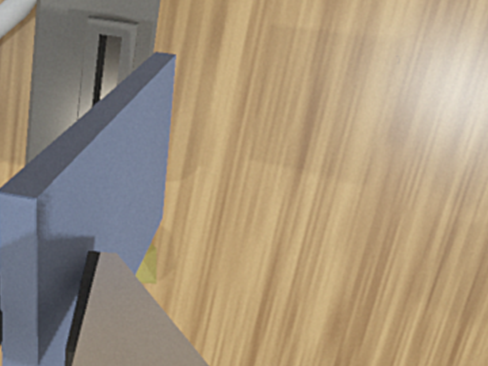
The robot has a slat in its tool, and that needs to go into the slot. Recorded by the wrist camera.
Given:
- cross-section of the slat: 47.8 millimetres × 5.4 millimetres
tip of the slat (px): (159, 138)
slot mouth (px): (101, 119)
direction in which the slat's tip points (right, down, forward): [0.21, -0.34, 0.92]
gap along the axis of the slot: 12 mm
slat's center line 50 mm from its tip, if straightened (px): (161, 215)
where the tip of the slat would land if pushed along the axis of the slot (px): (159, 126)
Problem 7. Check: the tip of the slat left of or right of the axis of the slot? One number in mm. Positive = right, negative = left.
+17
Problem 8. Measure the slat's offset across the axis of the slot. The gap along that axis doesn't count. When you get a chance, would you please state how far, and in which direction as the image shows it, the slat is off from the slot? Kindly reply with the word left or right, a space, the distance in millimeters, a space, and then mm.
right 17 mm
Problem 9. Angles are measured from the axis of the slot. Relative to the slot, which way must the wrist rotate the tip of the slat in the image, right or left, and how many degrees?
Left, 13 degrees
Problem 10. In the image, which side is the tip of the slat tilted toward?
Right
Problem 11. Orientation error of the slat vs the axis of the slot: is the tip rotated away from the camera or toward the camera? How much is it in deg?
toward, 6°
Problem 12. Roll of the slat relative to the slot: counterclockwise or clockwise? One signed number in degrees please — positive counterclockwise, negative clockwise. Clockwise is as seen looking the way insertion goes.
+3
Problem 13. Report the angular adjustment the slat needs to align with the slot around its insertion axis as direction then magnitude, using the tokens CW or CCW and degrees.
CW 3
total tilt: 14°
